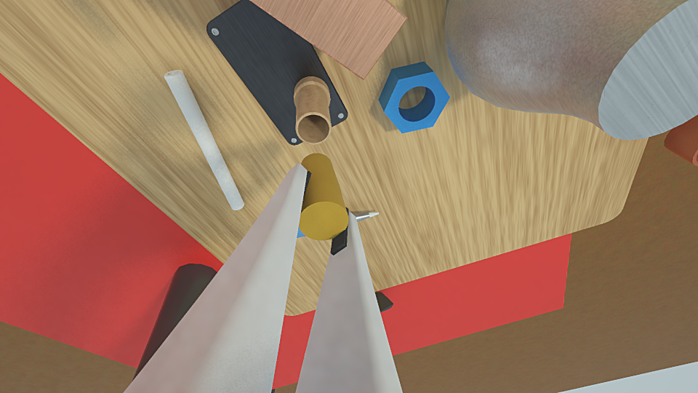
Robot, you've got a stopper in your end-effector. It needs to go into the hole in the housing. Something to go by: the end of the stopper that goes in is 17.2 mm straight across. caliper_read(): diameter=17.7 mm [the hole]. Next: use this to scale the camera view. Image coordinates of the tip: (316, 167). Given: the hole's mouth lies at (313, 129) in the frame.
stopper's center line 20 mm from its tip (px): (319, 191)
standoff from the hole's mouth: 38 mm
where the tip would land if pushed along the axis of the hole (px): (314, 128)
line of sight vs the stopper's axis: 29.7°
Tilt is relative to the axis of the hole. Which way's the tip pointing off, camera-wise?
Away from the camera.
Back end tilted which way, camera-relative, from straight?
Toward the camera.
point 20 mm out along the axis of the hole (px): (314, 148)
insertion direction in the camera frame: [-0.10, -0.66, 0.74]
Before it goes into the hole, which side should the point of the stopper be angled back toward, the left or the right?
It should be angled back toward the right.
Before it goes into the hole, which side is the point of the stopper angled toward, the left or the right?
It's angled toward the left.
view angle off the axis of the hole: 28.1°
